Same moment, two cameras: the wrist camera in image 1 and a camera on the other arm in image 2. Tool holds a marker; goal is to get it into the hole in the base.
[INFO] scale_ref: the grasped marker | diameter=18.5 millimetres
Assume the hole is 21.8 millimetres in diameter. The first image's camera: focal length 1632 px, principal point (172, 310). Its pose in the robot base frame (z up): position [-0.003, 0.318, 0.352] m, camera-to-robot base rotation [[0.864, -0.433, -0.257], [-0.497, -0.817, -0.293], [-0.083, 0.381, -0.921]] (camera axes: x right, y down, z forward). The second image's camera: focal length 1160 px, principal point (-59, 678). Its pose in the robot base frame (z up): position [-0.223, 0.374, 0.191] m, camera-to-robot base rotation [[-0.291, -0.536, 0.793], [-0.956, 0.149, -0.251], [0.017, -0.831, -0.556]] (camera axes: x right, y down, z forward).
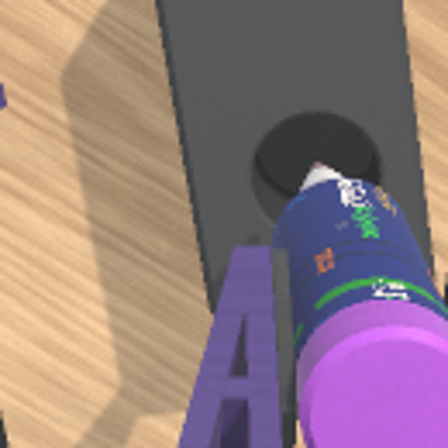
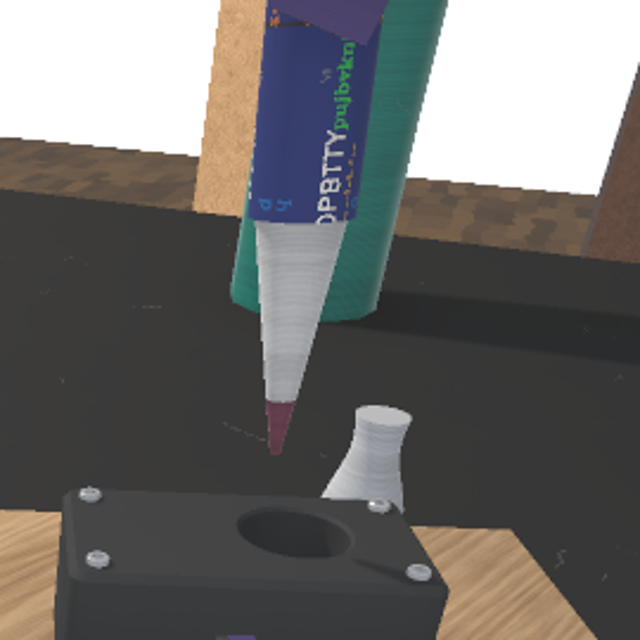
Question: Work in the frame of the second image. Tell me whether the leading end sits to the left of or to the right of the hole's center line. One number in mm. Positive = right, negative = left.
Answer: -6.7
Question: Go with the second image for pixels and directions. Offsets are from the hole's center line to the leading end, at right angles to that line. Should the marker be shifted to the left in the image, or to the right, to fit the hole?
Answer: It should be shifted to the right.
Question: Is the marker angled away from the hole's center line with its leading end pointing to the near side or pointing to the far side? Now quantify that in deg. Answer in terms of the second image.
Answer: 4° to the near side
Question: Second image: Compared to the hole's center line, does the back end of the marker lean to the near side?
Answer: no
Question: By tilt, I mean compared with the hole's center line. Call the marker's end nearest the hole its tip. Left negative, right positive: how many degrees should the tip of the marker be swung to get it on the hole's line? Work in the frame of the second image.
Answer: -4°
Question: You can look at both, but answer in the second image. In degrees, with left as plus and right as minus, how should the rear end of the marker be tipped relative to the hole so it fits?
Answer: -4°
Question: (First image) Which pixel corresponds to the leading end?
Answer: (317, 168)
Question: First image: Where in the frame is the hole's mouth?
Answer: (315, 177)
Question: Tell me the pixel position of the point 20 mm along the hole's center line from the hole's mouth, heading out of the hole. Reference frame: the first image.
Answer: (315, 216)
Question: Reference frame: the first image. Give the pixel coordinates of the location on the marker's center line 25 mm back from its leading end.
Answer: (330, 209)
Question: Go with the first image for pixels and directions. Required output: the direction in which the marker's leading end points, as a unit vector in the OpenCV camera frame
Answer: [0.01, -0.32, 0.95]
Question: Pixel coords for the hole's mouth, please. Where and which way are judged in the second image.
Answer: (295, 531)
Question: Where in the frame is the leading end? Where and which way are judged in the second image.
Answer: (275, 453)
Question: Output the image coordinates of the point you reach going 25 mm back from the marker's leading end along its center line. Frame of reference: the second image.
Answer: (289, 321)
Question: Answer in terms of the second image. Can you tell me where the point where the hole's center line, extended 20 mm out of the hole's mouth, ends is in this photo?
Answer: (314, 437)
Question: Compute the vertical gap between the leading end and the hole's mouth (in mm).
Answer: 15.9
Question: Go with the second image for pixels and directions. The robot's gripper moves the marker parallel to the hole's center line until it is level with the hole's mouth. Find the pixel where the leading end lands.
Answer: (261, 527)
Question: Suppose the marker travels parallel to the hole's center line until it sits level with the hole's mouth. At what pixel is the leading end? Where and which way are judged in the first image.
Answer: (317, 139)
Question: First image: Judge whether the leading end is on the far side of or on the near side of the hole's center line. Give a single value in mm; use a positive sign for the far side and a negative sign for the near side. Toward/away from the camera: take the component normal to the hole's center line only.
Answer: -6.7
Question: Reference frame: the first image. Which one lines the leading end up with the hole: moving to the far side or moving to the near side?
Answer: far side
